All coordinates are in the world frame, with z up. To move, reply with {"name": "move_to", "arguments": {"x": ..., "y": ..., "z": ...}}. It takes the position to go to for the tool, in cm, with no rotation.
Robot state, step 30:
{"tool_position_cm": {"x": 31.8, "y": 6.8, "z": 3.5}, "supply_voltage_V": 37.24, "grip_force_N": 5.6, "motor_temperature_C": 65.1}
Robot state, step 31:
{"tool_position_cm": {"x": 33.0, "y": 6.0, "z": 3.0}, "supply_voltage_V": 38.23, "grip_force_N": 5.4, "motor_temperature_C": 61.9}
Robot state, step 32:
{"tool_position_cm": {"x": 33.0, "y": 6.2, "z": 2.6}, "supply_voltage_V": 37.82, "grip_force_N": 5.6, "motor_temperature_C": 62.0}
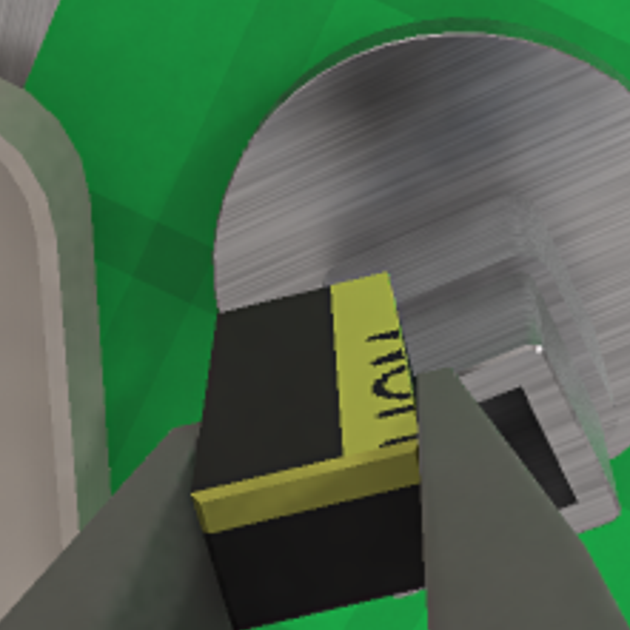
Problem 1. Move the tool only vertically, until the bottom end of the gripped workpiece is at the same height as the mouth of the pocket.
{"name": "move_to", "arguments": {"x": 33.0, "y": 6.2, "z": 2.4}}
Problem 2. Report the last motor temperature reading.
62.0 C
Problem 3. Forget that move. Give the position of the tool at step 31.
{"x": 33.0, "y": 6.0, "z": 3.0}
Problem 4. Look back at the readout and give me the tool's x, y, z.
{"x": 33.0, "y": 6.2, "z": 2.6}
